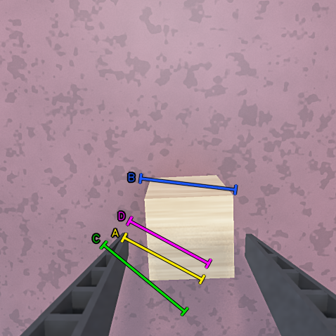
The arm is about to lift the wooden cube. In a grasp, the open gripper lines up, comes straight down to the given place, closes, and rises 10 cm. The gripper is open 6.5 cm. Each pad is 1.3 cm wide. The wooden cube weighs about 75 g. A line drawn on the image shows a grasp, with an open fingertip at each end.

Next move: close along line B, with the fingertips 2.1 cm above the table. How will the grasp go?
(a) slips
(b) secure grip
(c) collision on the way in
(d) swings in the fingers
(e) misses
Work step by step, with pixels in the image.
Open fingertips: [140, 178] and [235, 189]
Way in: clear.
The fingers overlap it by 2.9 cm from their tips.
Width at the pads: 5.1 cm
Once gripped, the pads press on it about 5° from head-on.
Weight: about 75 g
Center of mass: [187, 221], 2.4 cm horizontally from the middle of where it's gripped
The pads can hold that.
Answer: b
